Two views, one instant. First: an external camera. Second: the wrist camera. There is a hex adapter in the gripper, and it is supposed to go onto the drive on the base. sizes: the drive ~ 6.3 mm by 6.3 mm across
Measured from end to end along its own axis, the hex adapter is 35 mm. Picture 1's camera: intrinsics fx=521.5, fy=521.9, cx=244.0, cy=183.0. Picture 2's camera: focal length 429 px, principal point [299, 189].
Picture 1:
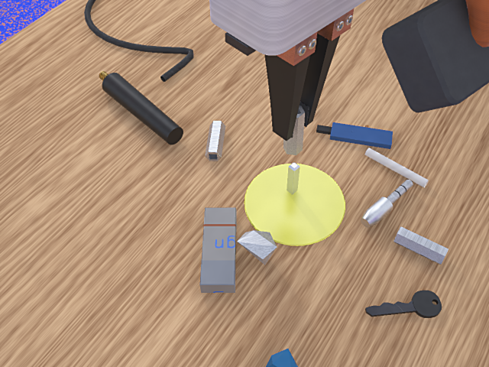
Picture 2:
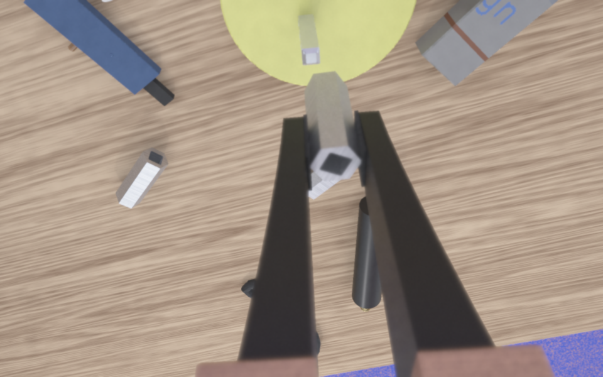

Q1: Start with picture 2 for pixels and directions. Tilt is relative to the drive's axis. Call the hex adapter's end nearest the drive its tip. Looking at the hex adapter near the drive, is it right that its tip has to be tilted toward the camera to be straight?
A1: No
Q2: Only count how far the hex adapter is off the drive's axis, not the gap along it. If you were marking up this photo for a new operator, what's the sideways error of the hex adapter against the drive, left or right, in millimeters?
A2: Right, 3.2 mm
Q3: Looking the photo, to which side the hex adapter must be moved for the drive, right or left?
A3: Left
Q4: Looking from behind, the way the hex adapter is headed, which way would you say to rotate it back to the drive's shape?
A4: Counterclockwise.
